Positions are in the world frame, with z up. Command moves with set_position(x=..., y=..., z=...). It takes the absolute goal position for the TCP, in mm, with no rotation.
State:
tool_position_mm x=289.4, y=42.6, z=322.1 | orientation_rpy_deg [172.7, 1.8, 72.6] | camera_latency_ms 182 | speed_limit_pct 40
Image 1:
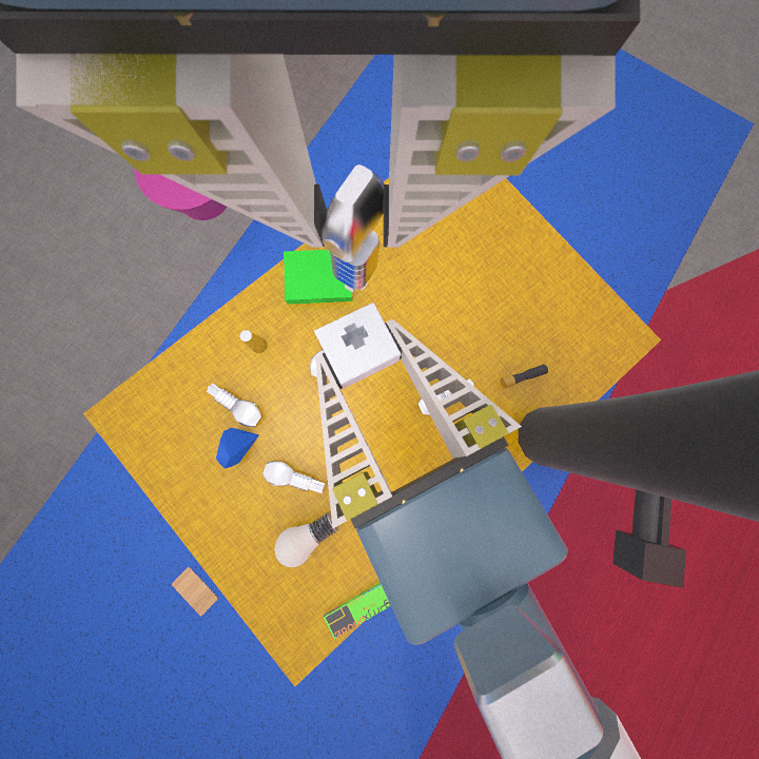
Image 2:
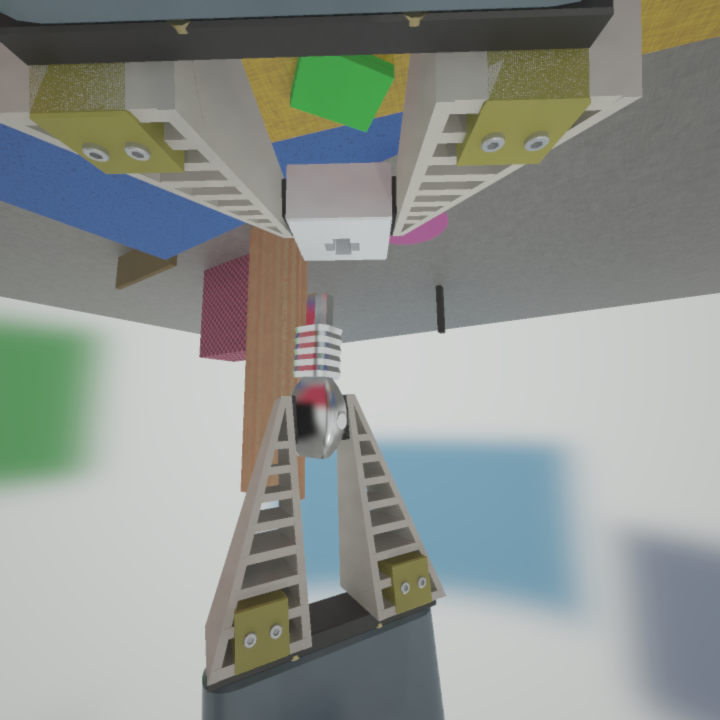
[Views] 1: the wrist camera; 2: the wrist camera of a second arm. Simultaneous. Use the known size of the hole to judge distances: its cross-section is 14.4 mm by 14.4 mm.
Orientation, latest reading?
[172.7, 1.8, 72.6]
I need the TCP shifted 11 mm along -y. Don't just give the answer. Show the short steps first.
Now at x=289.4, y=42.6, z=322.1
Move by x=0.0, y=-11.0, z=0.0
x: 289.4 + 0.0 = 289.4
y: 42.6 - 11.0 = 31.6
z: 322.1 + 0.0 = 322.1
Answer: set_position(x=289.4, y=31.6, z=322.1)
